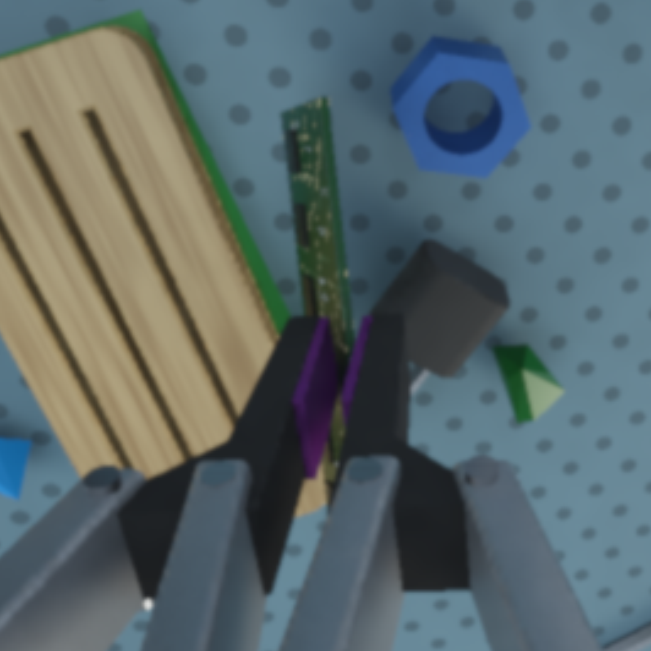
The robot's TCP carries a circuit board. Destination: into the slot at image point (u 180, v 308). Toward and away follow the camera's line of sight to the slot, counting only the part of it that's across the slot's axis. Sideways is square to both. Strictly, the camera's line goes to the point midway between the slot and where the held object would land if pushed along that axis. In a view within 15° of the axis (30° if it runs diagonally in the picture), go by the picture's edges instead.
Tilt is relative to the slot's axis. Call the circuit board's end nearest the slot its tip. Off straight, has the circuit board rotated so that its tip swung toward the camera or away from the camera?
Away from the camera

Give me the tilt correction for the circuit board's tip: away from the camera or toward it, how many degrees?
Toward the camera, 18.4°

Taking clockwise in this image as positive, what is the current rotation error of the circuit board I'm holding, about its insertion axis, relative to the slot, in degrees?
+15.1°

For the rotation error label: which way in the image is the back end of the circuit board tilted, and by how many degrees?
Right, 8.8°

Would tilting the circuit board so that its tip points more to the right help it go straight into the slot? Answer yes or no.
yes

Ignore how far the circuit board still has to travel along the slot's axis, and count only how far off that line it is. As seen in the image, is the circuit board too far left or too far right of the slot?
Too far right

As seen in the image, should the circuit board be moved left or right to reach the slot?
Left

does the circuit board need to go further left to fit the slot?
yes
